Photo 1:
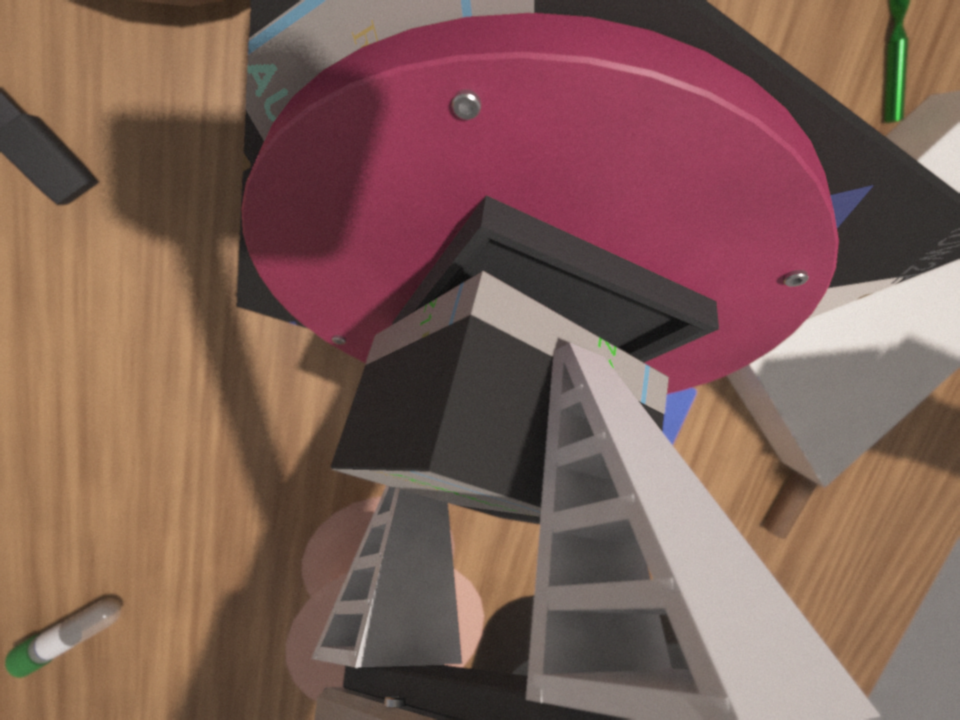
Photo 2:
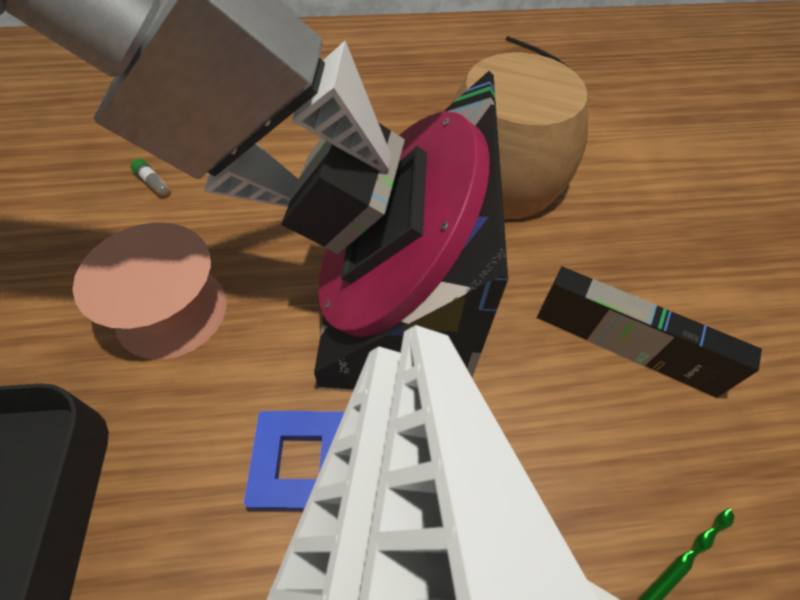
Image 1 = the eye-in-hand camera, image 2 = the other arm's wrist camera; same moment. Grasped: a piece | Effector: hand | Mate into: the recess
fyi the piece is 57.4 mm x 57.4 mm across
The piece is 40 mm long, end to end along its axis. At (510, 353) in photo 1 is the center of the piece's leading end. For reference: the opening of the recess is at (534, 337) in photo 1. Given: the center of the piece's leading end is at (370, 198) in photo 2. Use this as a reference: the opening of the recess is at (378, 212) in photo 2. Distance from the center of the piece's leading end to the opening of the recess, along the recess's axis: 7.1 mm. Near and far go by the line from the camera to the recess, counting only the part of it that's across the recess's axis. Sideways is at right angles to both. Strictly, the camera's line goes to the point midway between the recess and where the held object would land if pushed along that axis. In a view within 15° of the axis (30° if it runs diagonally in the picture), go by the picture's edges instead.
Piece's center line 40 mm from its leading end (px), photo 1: (475, 502)
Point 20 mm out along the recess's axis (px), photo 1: (528, 404)
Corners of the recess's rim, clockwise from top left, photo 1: (490, 245), (692, 330), (560, 392), (404, 343)
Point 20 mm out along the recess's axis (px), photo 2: (352, 196)
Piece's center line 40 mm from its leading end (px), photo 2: (313, 165)
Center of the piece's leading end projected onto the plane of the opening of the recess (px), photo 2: (379, 204)
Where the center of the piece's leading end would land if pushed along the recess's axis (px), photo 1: (512, 330)
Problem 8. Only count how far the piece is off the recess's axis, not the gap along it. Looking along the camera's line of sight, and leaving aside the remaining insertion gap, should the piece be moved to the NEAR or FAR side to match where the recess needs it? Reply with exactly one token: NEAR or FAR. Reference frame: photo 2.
NEAR
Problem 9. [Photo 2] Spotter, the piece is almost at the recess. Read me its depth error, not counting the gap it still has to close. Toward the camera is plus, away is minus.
-5.1 mm
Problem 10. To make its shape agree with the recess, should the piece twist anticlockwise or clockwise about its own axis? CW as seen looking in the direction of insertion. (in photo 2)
Anticlockwise
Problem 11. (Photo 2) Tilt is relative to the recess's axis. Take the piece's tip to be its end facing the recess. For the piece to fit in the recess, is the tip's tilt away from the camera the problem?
No
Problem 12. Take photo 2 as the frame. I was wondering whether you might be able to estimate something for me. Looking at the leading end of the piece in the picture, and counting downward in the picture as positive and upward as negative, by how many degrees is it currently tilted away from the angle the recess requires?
-2.1°
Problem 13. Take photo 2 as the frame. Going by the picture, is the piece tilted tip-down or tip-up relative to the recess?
tip-up
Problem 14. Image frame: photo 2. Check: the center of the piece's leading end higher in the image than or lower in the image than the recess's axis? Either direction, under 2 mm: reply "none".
Higher
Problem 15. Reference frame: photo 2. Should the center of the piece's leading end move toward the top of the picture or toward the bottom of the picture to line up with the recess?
Down
